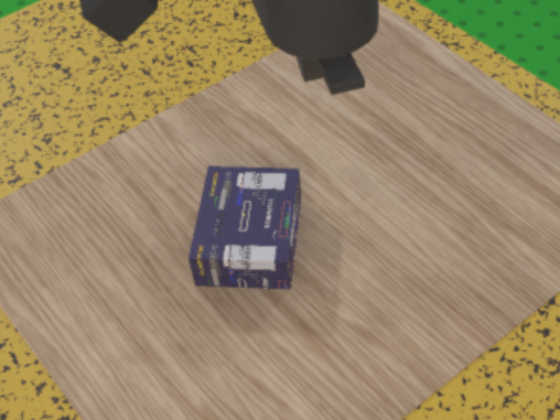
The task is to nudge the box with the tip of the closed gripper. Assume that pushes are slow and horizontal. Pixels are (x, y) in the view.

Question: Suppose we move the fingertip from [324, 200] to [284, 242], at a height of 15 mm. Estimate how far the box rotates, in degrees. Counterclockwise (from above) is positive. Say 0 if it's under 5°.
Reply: -15
